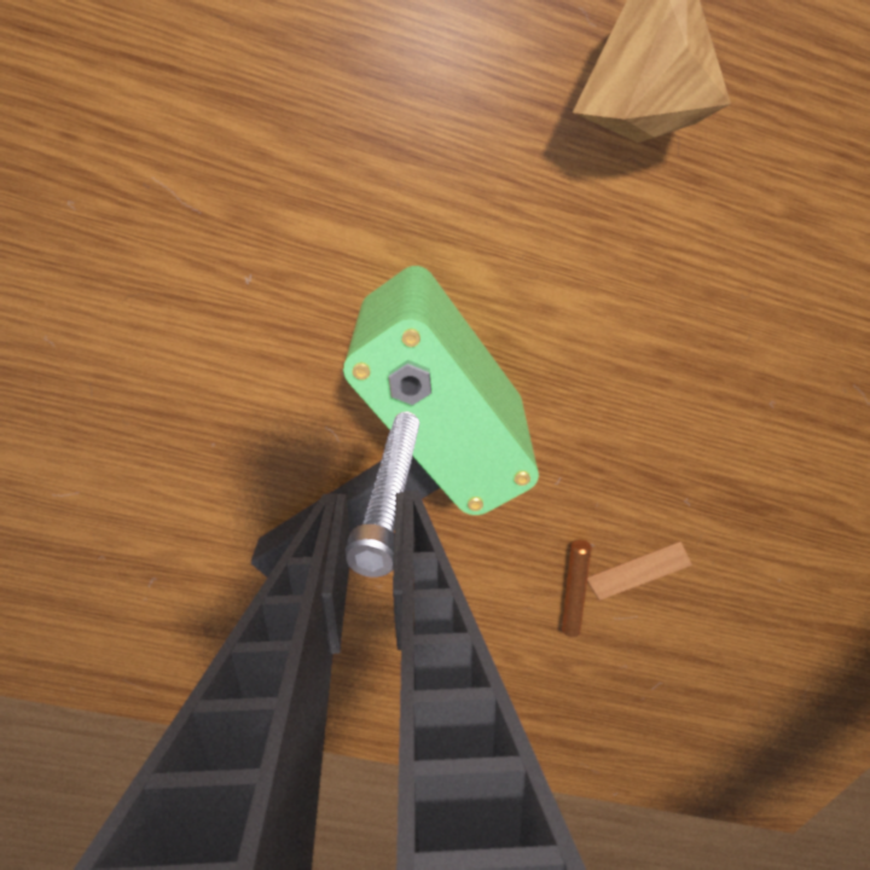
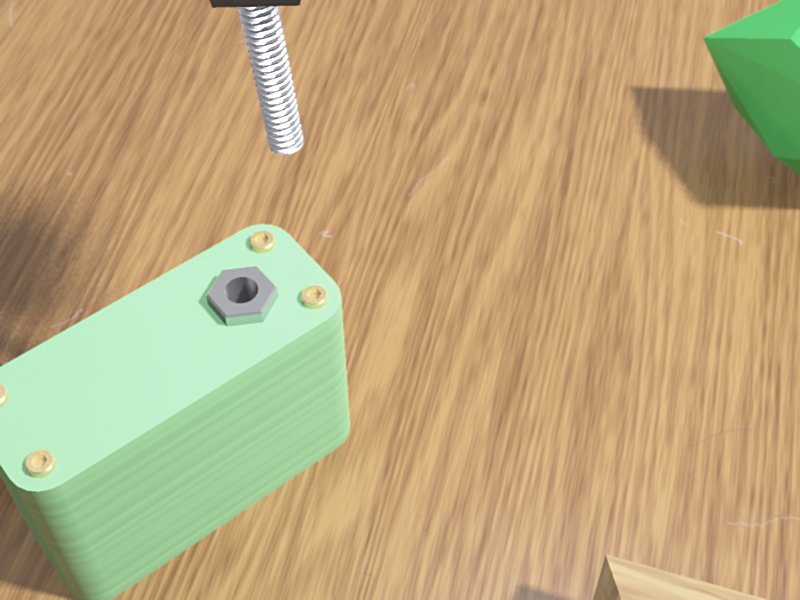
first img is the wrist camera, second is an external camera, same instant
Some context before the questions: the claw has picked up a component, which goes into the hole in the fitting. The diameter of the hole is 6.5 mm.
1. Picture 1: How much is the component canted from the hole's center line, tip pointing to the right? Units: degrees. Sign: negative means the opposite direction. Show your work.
Tip at [406, 421]
30 mm back along its center line: [381, 515]
If it were straight, that would be at [399, 505]
The difference has a component of 17.5 px to the left
At about 5.4 px/mm, that's 17.5 / 5.4 = 3.2 mm
Its tail end leans asin(3.2 / 30) = 6° that way, so its tip points to the right
So: 6
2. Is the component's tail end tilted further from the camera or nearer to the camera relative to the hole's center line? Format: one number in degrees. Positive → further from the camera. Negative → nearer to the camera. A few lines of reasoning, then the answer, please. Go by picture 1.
Tip at [406, 421]
30 mm back along its center line: [381, 515]
If it were straight, that would be at [399, 505]
The difference has a component of 11.8 px further from the camera
At about 4.22 px/mm, that's 11.8 / 4.22 = 2.8 mm
Its tail end leans asin(2.8 / 30) = 5° that way, so its tip points nearer to the camera
So: 5
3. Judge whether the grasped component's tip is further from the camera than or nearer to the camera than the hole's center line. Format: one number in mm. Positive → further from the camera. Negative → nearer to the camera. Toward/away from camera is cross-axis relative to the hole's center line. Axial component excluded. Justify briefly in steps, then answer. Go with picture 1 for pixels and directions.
Picture 1: tip at [406, 421], hole at [410, 385]
Picture 2: tip at [286, 144], hole at [241, 290]
Let g be the gap along the axis, d the offset away from picture 1's camera, and s the offset to the right in picture 1
s ≈ -0.2 mm
In picture 1 it looks 8.1 mm out along the axis: 0.47 g + 0.88 d = 8.1
In picture 2 it looks 22.3 mm out along the axis: 0.62 g + 0.2 d - 0.76 s = 22.3
Solving: g = 39.6 mm, d = -11.9 mm
So: -11.9
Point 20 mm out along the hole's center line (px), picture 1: [407, 421]
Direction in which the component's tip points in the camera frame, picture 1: [0.12, -0.60, 0.79]
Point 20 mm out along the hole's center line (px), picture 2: [229, 221]
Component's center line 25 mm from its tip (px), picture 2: [259, 14]
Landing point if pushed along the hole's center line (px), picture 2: [302, 291]
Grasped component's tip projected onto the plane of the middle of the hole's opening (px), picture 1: [412, 348]
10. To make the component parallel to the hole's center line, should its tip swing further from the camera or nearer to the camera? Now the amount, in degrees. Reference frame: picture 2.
Further, 7 deg
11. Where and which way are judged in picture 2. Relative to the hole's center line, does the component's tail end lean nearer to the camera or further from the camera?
Further
